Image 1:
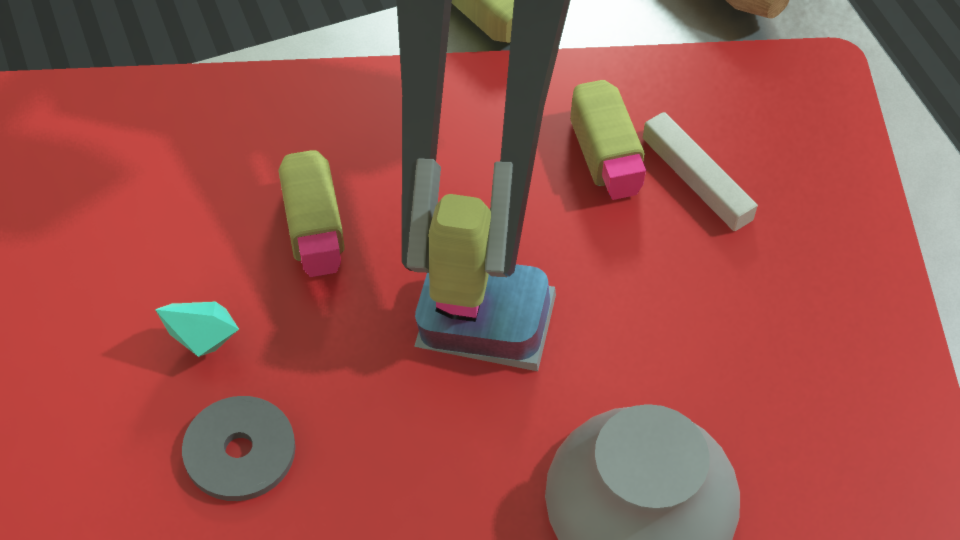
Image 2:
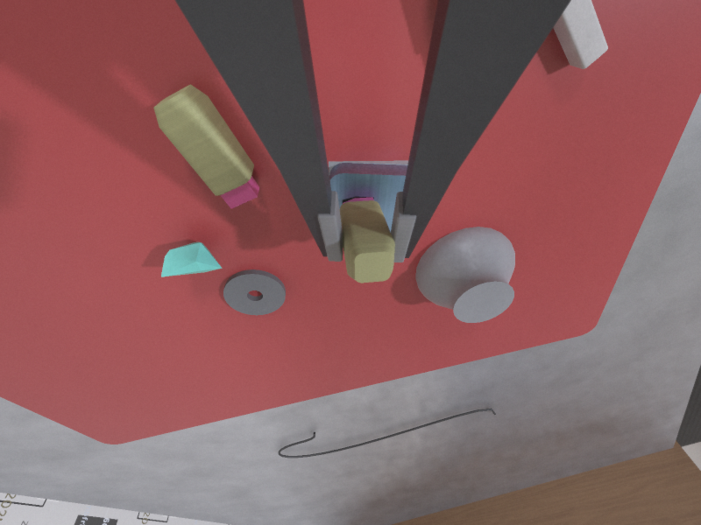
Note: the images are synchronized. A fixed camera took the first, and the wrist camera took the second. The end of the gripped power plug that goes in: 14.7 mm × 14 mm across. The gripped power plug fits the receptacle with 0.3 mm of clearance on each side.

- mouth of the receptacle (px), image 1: [459, 302]
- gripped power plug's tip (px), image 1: [459, 299]
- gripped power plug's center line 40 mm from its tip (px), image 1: [460, 225]
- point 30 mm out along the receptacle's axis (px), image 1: [448, 252]
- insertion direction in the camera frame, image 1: [0.11, 0.57, 0.81]
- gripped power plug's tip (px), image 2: [357, 211]
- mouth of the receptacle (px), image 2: [357, 209]
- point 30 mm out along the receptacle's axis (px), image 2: [358, 246]
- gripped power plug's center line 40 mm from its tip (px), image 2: [370, 257]
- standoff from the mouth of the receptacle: 1.5 mm
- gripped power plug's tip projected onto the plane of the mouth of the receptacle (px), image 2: [357, 209]
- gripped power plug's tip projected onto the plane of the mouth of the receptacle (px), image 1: [459, 301]
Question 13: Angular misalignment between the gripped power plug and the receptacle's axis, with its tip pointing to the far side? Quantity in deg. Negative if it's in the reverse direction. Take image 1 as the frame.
-2
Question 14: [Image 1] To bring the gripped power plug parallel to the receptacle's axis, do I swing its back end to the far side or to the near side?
near side
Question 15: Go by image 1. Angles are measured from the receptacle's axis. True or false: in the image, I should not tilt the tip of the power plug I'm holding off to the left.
True
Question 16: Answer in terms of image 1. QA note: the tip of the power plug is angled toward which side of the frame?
Left
